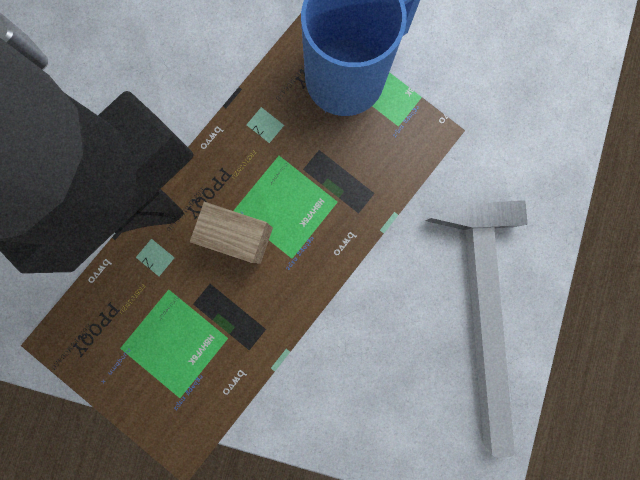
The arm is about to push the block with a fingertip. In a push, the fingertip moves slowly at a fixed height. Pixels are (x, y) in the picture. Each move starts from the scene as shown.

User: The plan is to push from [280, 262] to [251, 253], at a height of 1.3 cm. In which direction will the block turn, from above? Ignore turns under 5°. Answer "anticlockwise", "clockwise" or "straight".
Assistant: clockwise

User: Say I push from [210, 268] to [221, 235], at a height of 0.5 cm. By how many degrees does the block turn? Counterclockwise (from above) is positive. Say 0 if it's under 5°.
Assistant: -36

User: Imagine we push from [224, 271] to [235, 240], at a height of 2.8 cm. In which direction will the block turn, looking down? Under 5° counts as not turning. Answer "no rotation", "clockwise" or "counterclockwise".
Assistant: counterclockwise

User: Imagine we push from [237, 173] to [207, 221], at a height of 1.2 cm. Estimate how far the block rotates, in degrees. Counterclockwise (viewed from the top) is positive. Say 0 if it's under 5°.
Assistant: 34

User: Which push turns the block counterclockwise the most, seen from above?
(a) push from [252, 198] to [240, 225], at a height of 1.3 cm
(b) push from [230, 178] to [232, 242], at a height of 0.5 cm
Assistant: (b)

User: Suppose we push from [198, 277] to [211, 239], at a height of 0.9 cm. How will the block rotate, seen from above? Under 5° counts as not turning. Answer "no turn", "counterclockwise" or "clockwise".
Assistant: clockwise
